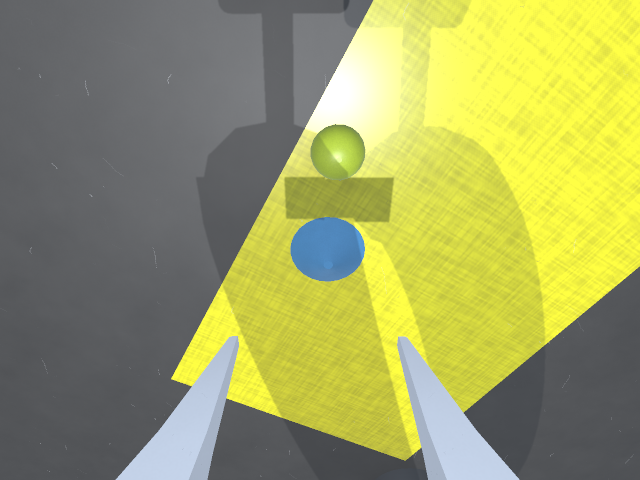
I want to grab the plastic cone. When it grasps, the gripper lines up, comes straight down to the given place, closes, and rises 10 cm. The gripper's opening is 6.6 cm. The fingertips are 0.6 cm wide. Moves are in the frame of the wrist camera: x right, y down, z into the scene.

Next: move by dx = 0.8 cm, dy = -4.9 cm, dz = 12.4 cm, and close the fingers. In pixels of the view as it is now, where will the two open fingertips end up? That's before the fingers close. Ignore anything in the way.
[286, 230] and [371, 230]

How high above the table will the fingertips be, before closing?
0.5 cm

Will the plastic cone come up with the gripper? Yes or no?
No
